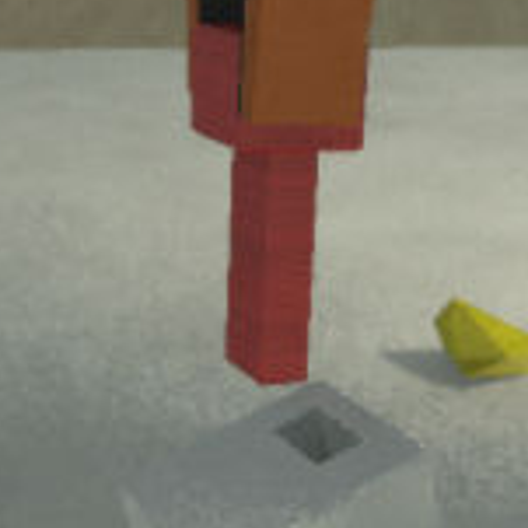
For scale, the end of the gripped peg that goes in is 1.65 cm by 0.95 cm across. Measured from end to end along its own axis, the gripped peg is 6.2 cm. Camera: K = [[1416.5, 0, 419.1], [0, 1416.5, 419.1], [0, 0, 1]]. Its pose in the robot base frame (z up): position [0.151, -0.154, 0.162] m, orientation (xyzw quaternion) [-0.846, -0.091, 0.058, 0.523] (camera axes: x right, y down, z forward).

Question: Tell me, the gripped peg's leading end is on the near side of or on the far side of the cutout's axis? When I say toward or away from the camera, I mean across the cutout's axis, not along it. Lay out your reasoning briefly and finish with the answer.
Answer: Tip at (265, 372), cutout at (317, 434)
Gap along the axis ≈ 12.9 mm
Pushed straight in, it lands at (281, 428)
Its miss has a component of 15.2 px to the far side
Scale that way ≈ 2.8 px/mm
Offset = 15.2 / 2.8 = 5.4 mm
Answer: far side
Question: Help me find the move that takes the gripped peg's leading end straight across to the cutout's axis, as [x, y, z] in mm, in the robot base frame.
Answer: [7.9, -2.4, 0.8]
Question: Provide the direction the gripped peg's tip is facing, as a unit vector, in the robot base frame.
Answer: [-0.05, -0.15, -0.99]
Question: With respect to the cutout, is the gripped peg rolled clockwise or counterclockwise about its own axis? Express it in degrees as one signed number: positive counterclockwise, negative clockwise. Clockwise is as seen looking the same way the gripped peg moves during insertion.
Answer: -5
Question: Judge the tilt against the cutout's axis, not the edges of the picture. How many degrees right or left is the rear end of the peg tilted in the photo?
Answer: 17° right.
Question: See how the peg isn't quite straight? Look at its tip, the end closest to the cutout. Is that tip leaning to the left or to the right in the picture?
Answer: Left
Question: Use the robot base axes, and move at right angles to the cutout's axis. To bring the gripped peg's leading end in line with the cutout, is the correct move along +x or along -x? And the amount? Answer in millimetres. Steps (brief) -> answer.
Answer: Move right ≈ 6.3 mm, along [0.90, 0.39, 0.20]
Move to the far side ≈ -5.4 mm, along [-0.42, 0.91, 0.08]
x: 6.3 × 0.9 + -5.4 × -0.42 = 7.9 mm
Answer: +x, 7.9 mm
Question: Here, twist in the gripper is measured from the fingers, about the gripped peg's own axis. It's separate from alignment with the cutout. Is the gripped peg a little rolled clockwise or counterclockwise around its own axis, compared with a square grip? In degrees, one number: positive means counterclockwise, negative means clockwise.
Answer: 6
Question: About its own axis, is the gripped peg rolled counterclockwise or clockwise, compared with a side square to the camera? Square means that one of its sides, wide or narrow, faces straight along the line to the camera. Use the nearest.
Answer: counterclockwise
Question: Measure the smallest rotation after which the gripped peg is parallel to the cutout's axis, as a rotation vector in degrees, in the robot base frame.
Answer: [17, -11, 1]
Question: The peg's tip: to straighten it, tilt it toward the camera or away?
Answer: Away, by 12°.
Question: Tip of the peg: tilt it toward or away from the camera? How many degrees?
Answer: Away, 12°
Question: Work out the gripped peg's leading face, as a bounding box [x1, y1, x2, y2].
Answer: [228, 358, 302, 386]
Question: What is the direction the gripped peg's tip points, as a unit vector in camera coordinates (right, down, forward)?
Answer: [-0.08, 0.94, 0.32]
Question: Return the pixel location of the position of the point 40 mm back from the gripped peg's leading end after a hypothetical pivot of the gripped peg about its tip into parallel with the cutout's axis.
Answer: (210, 177)
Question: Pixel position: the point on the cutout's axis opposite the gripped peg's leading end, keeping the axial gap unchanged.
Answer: (301, 377)
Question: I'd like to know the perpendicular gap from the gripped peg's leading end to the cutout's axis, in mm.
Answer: 8.3 mm
